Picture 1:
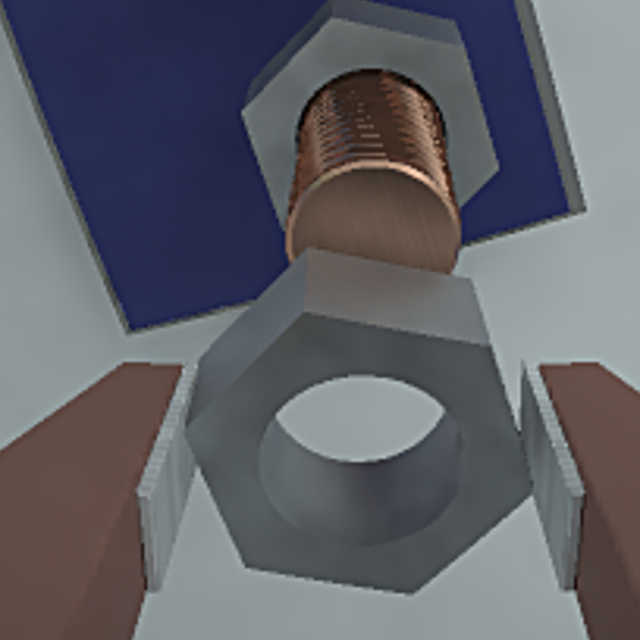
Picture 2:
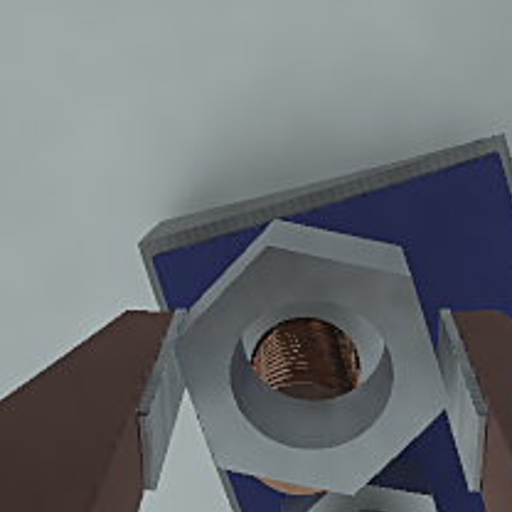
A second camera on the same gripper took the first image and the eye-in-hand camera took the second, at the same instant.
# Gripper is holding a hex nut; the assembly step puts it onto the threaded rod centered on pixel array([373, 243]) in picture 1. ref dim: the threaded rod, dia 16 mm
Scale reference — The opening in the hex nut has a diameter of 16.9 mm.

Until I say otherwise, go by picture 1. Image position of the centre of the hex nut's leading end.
[359, 385]
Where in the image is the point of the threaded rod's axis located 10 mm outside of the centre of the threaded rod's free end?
[375, 294]
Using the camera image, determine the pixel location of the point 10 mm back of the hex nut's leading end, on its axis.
[361, 442]
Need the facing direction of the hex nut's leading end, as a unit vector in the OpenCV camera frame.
[-0.02, -0.22, 0.97]
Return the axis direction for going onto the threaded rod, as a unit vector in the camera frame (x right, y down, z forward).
[0.00, -0.26, 0.97]
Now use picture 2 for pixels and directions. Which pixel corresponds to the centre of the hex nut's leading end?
[313, 335]
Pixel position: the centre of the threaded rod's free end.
[303, 442]
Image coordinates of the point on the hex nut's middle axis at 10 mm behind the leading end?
[312, 365]
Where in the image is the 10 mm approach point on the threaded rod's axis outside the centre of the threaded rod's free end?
[302, 477]
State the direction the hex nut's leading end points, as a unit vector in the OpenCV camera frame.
[0.02, -0.04, 1.00]
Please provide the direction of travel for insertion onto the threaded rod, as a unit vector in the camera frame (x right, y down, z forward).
[0.00, 0.00, 1.00]
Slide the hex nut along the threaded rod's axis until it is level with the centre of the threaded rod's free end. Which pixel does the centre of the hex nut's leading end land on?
[313, 333]
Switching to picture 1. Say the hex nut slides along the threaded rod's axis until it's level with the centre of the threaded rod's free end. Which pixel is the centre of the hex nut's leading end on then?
[359, 381]
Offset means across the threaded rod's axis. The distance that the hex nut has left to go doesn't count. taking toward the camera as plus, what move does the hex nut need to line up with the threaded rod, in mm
+14 mm
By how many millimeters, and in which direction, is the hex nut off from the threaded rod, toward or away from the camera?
14 mm away from the camera
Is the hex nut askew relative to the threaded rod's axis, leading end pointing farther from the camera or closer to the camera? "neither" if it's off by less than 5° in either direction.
neither
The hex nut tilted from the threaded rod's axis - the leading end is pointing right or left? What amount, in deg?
1.2° left
